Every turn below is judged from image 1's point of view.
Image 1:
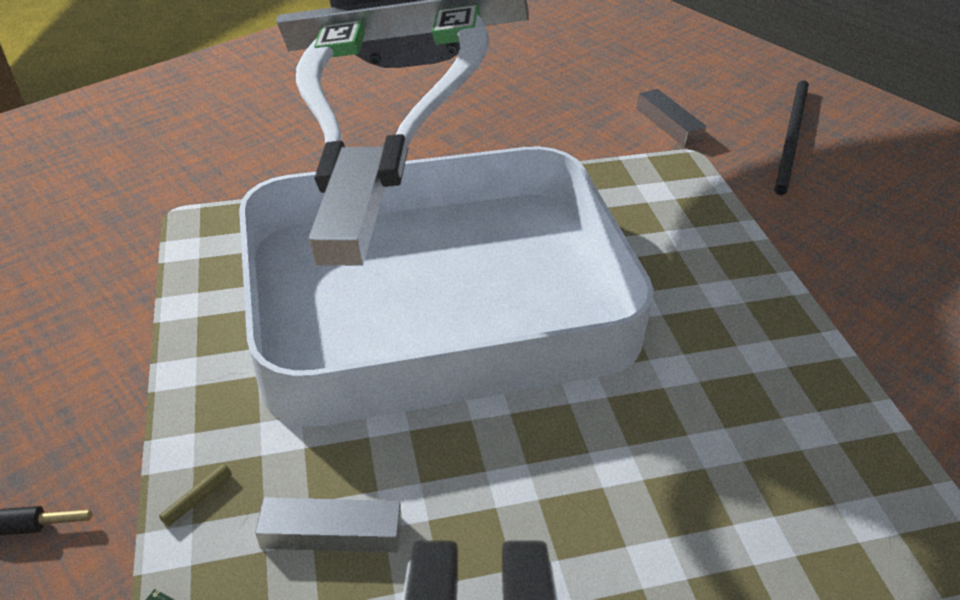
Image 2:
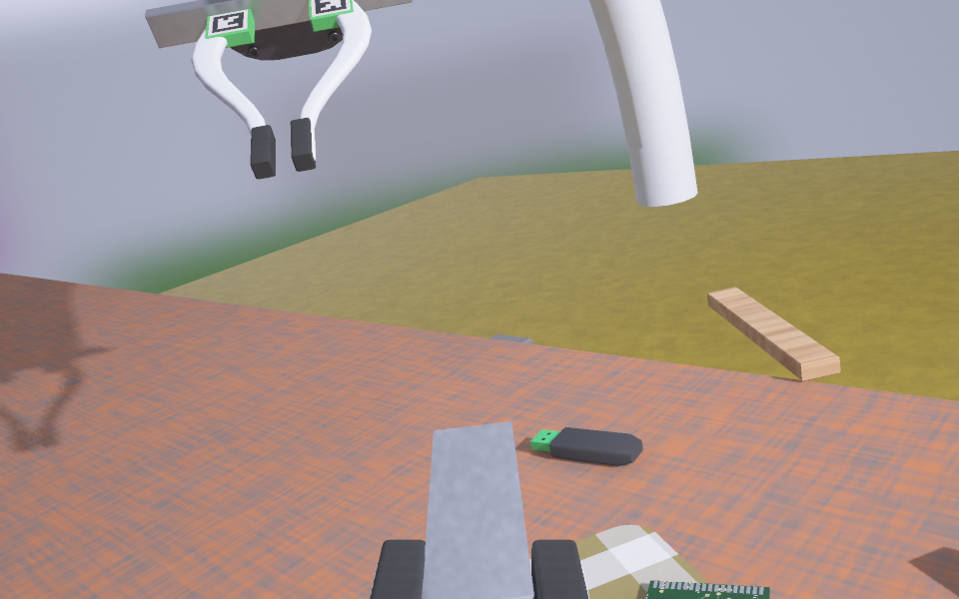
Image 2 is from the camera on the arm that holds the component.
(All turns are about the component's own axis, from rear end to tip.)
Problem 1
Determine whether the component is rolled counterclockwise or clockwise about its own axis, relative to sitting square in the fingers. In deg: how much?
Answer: Clockwise, 6.8°
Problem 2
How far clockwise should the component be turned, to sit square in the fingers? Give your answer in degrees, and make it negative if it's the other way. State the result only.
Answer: -6.8
